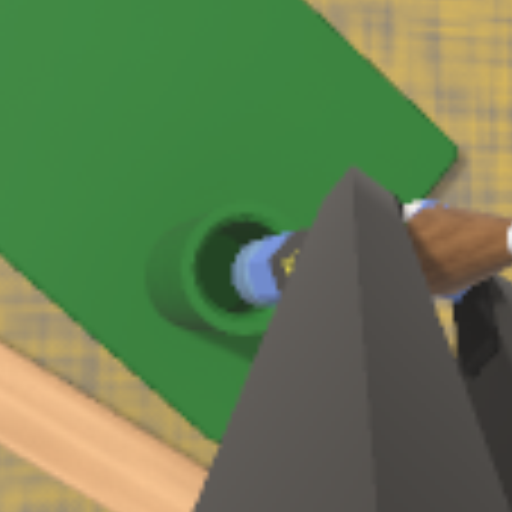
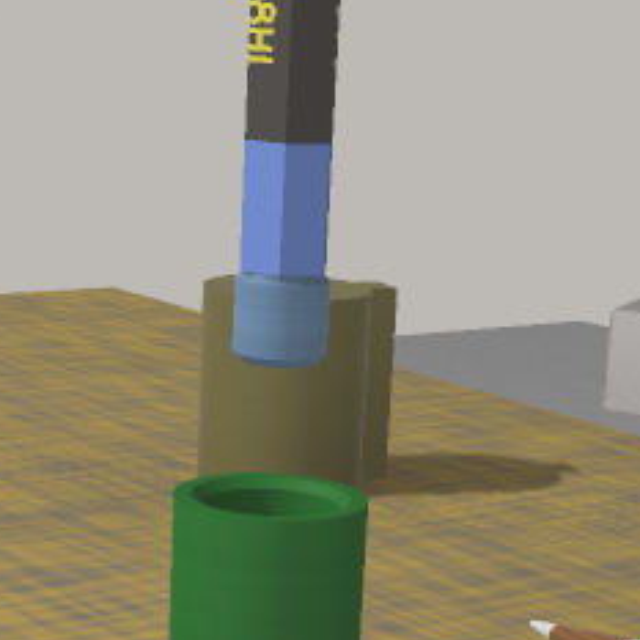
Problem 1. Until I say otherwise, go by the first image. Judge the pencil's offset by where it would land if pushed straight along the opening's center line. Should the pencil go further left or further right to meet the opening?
right
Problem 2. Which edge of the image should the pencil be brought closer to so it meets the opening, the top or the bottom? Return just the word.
top
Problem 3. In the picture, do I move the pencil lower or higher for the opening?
Move it higher in the picture.
